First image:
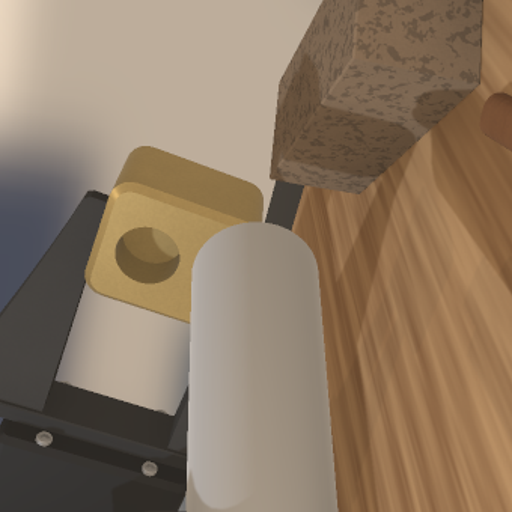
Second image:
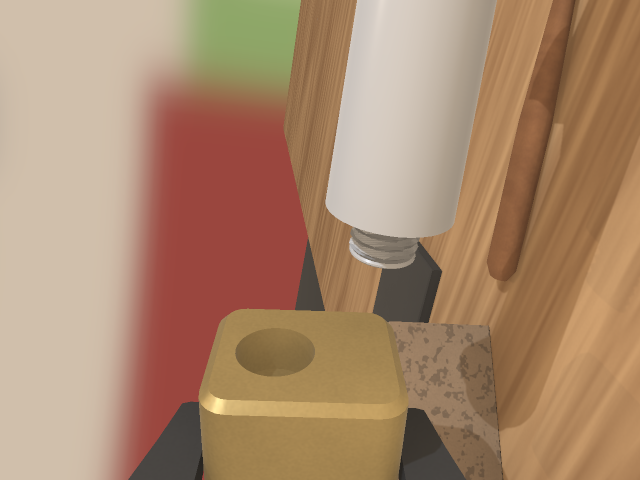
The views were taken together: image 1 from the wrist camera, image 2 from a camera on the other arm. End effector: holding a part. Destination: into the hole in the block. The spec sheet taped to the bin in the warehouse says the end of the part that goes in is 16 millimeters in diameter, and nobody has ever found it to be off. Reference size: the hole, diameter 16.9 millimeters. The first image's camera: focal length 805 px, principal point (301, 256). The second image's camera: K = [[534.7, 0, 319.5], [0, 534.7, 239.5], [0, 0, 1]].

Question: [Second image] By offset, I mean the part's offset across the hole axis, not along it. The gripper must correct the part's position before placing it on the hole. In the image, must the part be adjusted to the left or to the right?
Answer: To the left

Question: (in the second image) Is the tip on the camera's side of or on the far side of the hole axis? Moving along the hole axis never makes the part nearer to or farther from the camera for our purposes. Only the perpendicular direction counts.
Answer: Far side

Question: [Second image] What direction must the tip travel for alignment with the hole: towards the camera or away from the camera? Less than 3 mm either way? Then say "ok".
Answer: Towards

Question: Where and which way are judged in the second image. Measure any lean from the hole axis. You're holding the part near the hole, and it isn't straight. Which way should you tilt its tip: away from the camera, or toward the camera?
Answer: toward

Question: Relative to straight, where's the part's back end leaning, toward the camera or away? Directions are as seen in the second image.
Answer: It's leaning toward the camera.

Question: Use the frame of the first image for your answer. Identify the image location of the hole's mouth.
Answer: (147, 255)

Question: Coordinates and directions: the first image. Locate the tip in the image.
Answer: (254, 252)

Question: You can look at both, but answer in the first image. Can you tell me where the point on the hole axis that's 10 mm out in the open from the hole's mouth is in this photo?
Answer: (141, 274)

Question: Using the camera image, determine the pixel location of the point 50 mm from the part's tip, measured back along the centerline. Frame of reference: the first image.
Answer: (258, 388)

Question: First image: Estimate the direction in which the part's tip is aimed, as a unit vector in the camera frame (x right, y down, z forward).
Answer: [-0.06, -0.51, 0.86]

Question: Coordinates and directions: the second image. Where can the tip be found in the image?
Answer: (381, 253)

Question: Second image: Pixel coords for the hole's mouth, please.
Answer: (275, 350)

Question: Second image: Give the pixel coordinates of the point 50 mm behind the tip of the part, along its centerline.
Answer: (421, 24)

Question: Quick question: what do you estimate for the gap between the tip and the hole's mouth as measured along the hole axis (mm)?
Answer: 14.6 mm

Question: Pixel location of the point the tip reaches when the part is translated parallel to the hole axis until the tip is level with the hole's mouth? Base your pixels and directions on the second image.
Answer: (376, 306)

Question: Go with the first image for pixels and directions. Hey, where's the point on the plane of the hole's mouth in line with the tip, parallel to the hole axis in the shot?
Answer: (256, 225)

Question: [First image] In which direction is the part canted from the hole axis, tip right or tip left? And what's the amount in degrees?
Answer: Left, 3°

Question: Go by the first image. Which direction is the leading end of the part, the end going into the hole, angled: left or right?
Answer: left
